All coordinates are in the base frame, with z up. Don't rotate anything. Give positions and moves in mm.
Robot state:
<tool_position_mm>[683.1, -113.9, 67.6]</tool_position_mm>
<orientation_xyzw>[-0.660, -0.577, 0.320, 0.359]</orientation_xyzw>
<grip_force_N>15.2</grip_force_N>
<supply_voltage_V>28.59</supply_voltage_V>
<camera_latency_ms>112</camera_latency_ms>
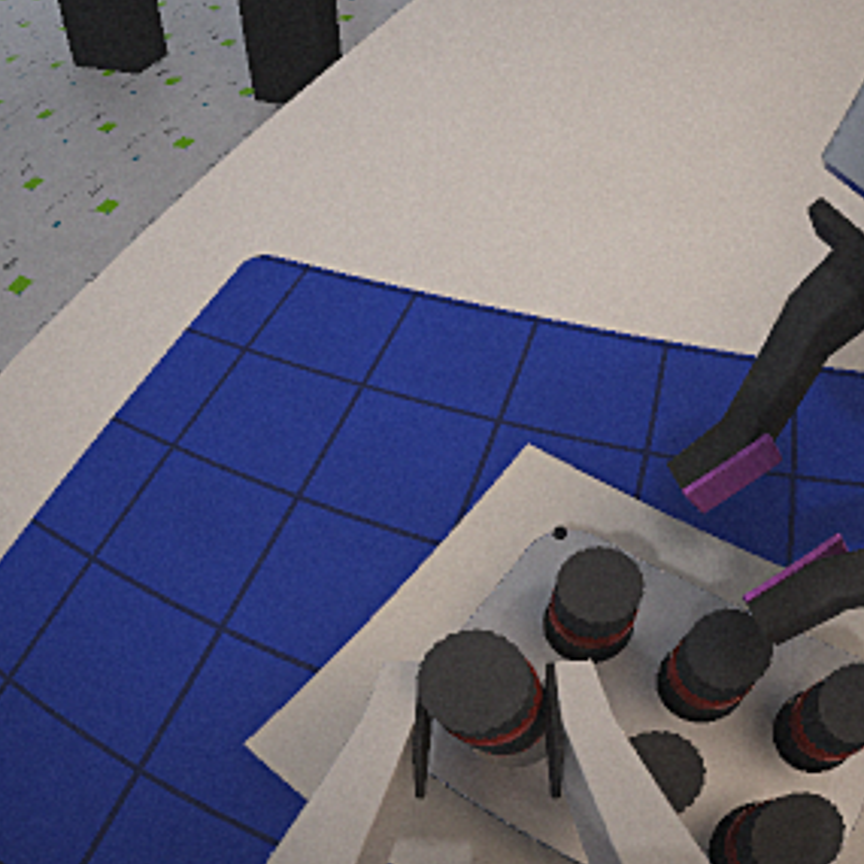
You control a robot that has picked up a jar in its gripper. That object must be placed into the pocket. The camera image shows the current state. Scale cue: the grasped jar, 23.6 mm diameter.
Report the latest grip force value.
15.2 N
